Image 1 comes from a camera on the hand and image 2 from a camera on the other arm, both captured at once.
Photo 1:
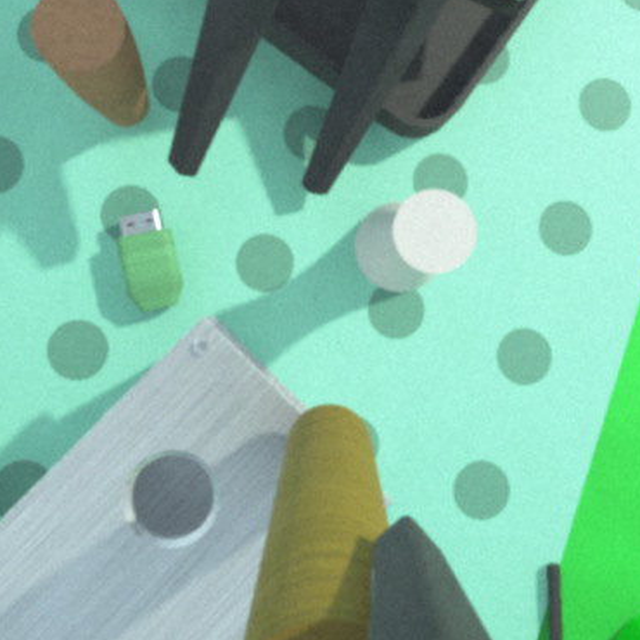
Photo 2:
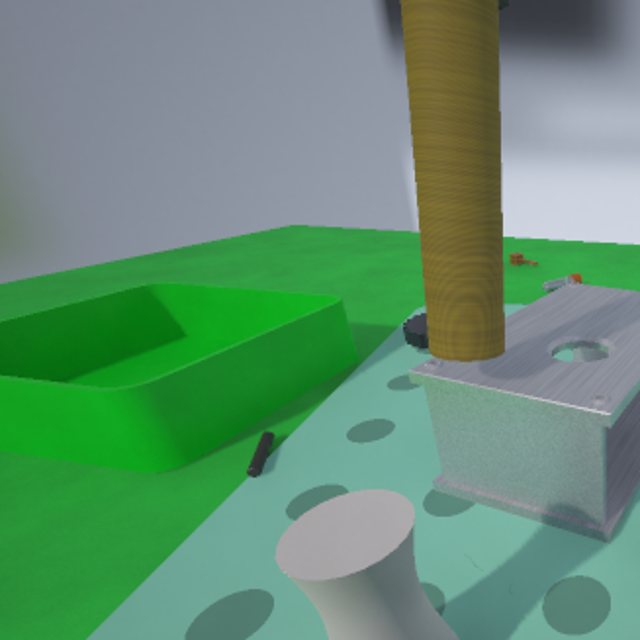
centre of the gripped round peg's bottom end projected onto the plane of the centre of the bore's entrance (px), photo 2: (473, 383)
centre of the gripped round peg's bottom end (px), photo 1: (329, 446)
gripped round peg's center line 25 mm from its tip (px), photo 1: (329, 475)
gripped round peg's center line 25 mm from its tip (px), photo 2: (463, 264)
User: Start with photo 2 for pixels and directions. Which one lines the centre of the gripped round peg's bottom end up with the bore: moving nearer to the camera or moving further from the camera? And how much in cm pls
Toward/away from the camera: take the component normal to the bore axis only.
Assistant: further, 2.2 cm
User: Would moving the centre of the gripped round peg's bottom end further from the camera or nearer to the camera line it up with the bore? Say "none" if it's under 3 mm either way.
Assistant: further
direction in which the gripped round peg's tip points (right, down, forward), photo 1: [0.00, 0.00, 1.00]
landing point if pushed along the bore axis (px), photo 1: (325, 438)
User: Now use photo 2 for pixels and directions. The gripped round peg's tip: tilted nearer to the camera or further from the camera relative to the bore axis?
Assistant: nearer
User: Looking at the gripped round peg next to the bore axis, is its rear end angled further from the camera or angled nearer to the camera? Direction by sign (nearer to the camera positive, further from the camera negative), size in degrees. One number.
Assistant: -6
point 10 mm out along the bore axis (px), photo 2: (580, 322)
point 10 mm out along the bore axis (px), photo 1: (167, 508)
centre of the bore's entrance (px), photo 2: (581, 348)
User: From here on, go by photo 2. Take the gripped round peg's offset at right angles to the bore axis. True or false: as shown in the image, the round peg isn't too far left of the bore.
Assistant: False
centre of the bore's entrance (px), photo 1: (171, 498)
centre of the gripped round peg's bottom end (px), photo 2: (468, 350)
